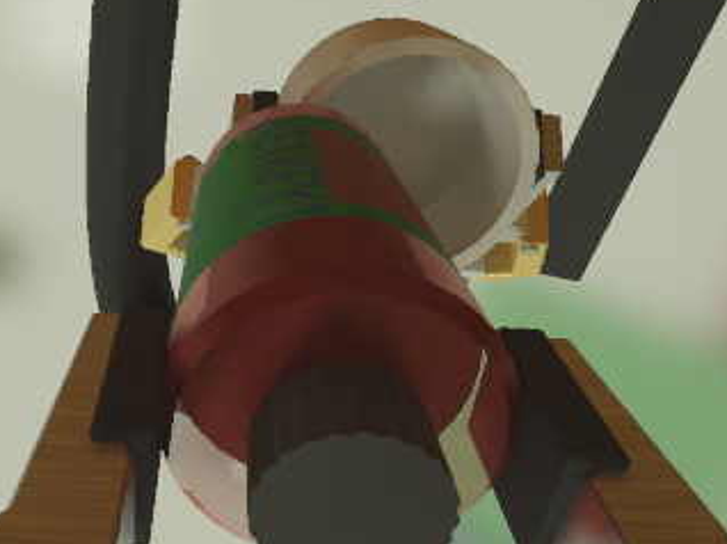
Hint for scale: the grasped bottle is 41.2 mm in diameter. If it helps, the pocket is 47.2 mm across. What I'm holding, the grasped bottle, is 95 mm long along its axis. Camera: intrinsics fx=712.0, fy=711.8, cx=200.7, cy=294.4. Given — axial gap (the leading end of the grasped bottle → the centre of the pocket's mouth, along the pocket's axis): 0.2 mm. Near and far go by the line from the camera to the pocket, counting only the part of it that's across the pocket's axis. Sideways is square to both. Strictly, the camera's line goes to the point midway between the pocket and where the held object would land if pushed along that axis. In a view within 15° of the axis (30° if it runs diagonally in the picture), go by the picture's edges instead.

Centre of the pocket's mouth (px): (406, 171)
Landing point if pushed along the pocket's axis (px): (292, 197)
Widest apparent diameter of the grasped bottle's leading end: 174 px
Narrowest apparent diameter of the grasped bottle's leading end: 162 px
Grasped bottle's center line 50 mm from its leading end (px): (312, 304)
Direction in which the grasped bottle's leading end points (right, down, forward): [0.05, -0.45, 0.89]
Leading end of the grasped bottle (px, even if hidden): (292, 197)
